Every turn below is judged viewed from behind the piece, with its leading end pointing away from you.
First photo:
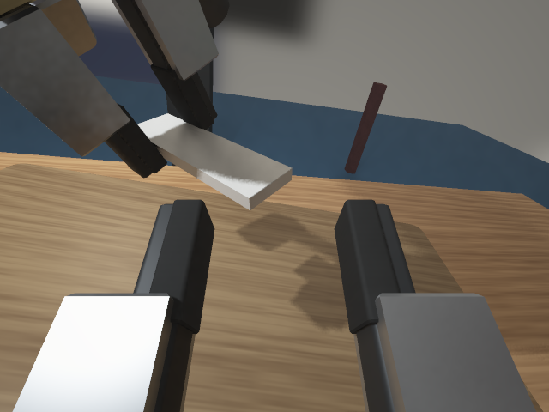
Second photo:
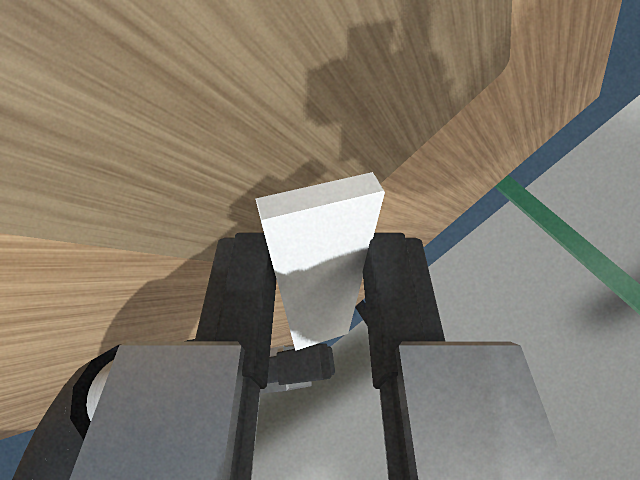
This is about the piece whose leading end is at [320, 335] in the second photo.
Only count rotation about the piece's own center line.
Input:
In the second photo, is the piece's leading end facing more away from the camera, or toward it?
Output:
away
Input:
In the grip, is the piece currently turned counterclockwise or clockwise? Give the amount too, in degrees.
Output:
counterclockwise, 17 degrees
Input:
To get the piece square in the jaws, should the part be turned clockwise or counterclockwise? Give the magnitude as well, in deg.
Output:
clockwise, 17 degrees
